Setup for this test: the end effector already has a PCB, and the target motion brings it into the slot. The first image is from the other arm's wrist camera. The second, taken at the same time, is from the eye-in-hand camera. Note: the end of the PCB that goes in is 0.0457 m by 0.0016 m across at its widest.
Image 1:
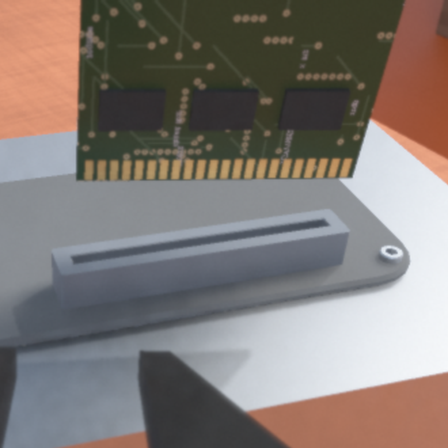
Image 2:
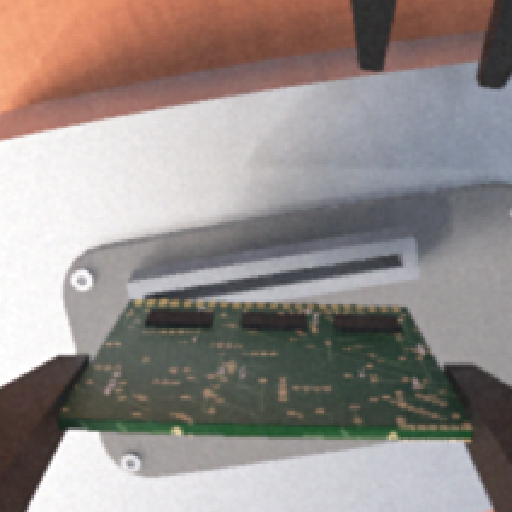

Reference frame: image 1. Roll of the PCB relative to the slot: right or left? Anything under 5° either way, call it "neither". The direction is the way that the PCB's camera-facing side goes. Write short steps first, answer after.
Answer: Across its leading end, its midline runs from (78, 179) to (348, 176)
Matched to the slot, that would run from (82, 194) to (339, 161)
So it's rolled about 11° left
Answer: Left

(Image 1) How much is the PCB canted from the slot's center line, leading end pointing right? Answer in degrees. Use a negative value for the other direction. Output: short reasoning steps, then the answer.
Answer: Leading end at (215, 177)
20 mm back along its center line: (233, 64)
If it were straight, that would be at (227, 58)
The difference has a component of 6.6 px right
At about 6.81 px/mm, that's 6.6 / 6.81 = 1.0 mm
Its rear end leans asin(1.0 / 20) = 3° that way, so its leading end points left
Answer: -3

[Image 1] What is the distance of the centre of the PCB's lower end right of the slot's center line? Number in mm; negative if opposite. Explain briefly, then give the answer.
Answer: Leading end at (215, 177), slot at (203, 240)
Gap along the axis ≈ 11.8 mm
Pushed straight in, it lands at (208, 238)
Its miss has a component of 5.1 px right
Scale that way ≈ 5.85 px/mm
Offset = 5.1 / 5.85 = 0.9 mm
Answer: +0.9

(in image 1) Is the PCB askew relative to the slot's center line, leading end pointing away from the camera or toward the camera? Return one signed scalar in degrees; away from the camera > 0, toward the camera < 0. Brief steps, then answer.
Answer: If it were straight, the PCB would be seen about 61° from end-on
It's seen about 56° from end-on
Its rear end leans 61 - 56 = 5° toward the camera, so its leading end points away from the camera
Answer: +5

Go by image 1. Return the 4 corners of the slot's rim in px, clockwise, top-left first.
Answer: (70, 255), (323, 218), (329, 225), (73, 263)

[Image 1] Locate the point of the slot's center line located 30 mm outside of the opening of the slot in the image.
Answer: (220, 71)

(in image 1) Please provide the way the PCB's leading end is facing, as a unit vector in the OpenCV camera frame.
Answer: [-0.04, 0.71, 0.71]

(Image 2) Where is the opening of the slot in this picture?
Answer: (273, 280)

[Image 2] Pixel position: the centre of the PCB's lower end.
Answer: (268, 306)

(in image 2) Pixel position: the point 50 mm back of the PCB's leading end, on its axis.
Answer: (265, 424)

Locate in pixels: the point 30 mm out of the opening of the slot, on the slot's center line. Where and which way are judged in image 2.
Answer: (277, 349)

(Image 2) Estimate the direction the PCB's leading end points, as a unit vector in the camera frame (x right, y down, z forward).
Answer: [-0.02, -0.29, 0.96]

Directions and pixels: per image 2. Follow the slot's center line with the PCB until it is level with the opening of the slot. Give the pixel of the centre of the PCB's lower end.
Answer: (267, 282)
